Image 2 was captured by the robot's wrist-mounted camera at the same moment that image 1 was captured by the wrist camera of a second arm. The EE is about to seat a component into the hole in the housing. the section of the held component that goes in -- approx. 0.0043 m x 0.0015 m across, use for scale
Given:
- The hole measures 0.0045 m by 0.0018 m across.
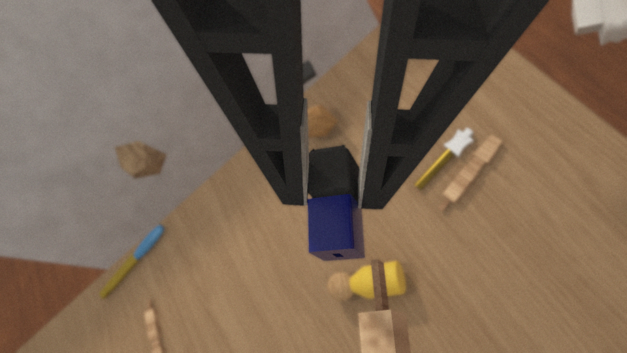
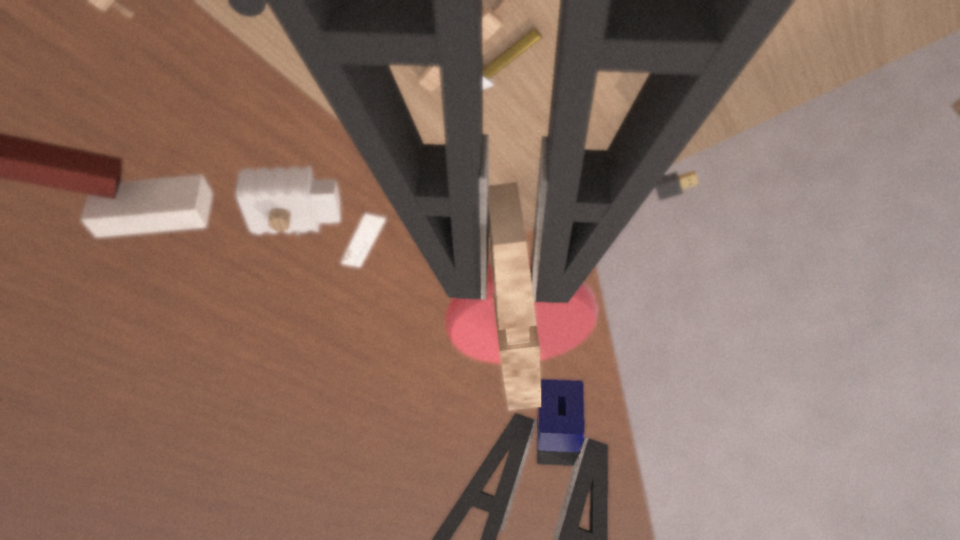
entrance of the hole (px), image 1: [338, 255]
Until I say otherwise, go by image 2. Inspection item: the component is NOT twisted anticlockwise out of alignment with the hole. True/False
False
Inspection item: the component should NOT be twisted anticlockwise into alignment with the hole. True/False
True
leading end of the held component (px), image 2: [523, 400]
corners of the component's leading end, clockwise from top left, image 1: [370, 259], [377, 258], [383, 262], [377, 263]
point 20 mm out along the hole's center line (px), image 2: [567, 367]
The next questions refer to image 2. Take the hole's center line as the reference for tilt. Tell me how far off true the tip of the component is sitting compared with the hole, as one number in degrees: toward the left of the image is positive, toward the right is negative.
-2°
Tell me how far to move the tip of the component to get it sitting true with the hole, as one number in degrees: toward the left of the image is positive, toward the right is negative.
2°
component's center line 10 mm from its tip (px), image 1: [382, 310]
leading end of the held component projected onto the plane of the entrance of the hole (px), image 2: [522, 404]
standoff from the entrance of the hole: 1.9 mm
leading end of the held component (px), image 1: [377, 261]
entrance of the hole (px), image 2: [561, 405]
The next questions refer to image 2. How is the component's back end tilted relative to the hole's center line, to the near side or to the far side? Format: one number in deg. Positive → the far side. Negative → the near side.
-3
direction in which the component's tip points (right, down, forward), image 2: [0.09, 0.51, 0.86]
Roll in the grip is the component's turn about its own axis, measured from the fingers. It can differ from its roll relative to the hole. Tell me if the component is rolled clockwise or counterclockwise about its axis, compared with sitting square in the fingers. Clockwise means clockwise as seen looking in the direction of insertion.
counterclockwise
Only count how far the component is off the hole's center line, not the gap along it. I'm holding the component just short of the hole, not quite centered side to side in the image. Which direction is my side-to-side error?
Leftward.
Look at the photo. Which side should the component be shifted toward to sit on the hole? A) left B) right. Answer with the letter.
B
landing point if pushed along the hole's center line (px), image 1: [376, 252]
